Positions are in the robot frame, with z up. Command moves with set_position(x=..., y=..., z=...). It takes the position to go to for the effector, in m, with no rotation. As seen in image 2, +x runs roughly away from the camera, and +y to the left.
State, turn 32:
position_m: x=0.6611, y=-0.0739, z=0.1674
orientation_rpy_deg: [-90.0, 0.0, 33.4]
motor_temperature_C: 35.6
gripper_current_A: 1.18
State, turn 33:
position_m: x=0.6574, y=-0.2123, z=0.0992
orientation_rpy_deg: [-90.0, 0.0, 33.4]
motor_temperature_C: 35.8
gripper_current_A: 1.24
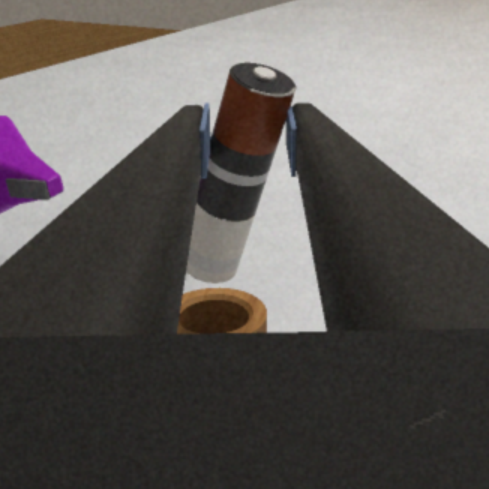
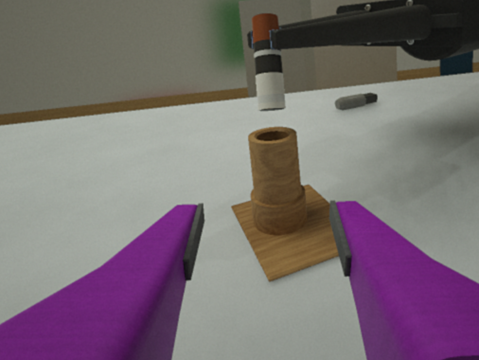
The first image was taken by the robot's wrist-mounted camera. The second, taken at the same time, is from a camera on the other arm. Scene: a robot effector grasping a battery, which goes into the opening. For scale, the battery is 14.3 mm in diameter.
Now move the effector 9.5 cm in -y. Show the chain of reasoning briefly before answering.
Now at x=0.6574, y=-0.2123, z=0.0992
Move by x=0.0000, y=-0.0950, z=0.0000
x: 0.6574 + 0.0000 = 0.6574
y: -0.2123 - 0.0950 = -0.3073
z: 0.0992 + 0.0000 = 0.0992
So: set_position(x=0.6574, y=-0.3073, z=0.0992)

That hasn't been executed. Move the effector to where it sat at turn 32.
set_position(x=0.6611, y=-0.0739, z=0.1674)
